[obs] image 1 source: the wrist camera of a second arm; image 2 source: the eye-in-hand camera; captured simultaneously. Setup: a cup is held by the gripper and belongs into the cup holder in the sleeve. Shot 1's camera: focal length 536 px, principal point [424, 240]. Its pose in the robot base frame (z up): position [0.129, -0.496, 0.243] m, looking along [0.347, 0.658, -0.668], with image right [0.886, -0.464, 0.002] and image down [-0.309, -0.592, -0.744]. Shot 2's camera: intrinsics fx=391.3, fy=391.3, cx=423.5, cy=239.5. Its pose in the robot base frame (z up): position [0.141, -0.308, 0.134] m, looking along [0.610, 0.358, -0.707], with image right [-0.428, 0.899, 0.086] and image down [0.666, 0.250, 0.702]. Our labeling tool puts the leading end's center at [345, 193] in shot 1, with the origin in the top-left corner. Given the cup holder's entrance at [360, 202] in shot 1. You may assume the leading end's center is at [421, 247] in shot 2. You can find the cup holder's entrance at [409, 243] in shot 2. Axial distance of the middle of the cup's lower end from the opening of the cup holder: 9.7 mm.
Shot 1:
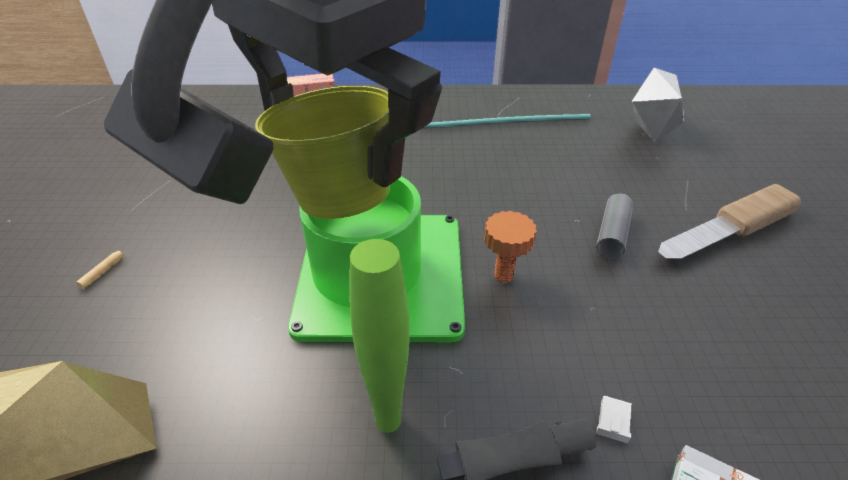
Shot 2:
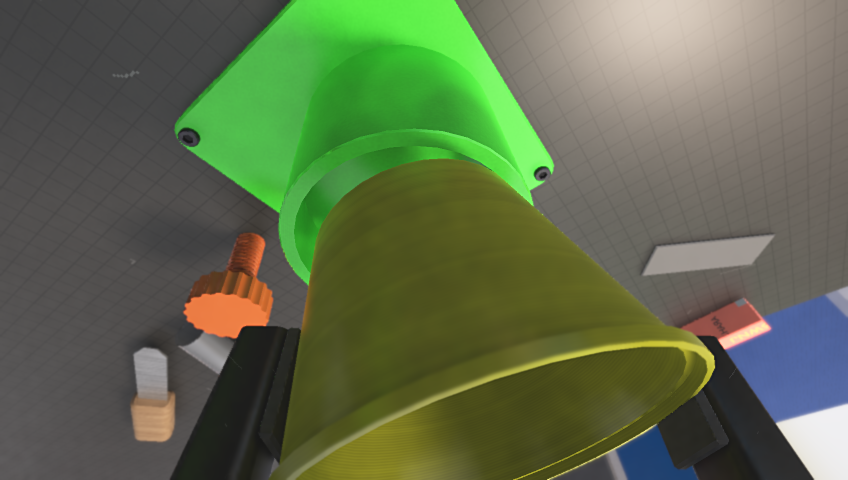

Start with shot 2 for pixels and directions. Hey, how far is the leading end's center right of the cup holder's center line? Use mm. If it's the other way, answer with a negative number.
2.8
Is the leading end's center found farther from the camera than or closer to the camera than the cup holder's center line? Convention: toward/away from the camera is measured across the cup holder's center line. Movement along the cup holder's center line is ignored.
Closer
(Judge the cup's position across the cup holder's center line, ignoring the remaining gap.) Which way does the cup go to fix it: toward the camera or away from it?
Away from the camera, 8.3 mm.
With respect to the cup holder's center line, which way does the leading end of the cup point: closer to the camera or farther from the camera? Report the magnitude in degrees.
Closer, 2 deg
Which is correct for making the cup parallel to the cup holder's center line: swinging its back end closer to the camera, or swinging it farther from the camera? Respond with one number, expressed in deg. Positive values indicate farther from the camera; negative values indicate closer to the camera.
-2
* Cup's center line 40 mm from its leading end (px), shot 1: [328, 122]
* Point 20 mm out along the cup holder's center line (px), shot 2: [415, 305]
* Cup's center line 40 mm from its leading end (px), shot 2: [483, 421]
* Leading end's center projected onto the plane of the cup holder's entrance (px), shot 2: [418, 219]
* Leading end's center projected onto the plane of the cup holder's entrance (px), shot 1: [346, 208]
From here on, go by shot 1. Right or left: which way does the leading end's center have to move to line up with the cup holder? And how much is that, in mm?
Right, 7.7 mm
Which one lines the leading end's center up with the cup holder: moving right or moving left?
Right
